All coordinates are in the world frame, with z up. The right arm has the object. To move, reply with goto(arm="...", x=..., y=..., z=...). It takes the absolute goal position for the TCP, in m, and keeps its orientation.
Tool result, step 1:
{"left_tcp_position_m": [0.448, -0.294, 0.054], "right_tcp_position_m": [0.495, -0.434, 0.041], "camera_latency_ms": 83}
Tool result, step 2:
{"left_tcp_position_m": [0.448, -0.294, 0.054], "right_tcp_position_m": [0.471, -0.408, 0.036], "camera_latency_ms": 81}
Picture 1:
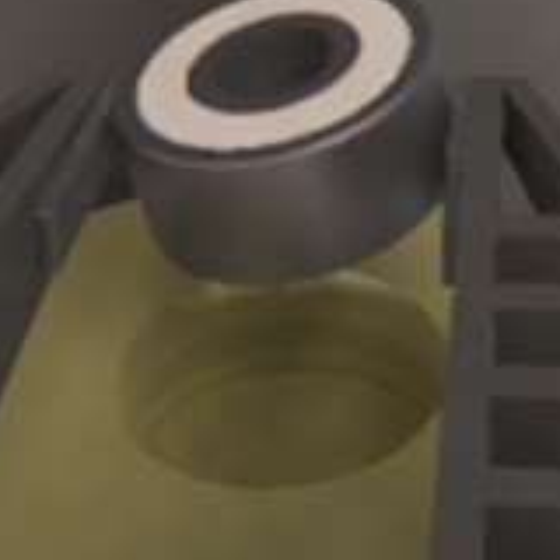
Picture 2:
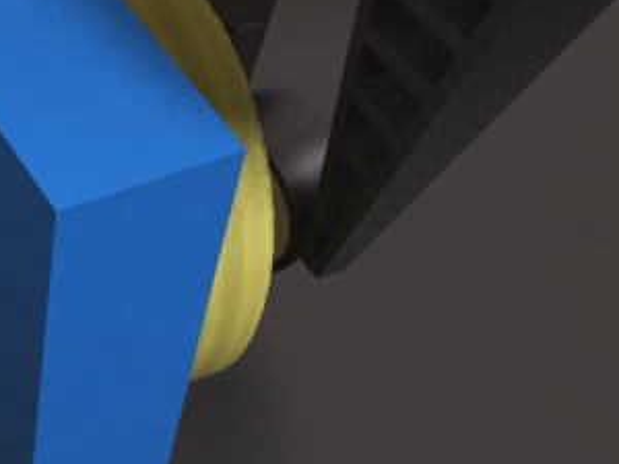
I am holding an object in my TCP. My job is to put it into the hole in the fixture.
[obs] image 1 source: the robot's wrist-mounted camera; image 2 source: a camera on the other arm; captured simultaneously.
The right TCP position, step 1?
[0.495, -0.434, 0.041]
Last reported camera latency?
81 ms
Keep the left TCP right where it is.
goto(arm="left", x=0.448, y=-0.294, z=0.054)
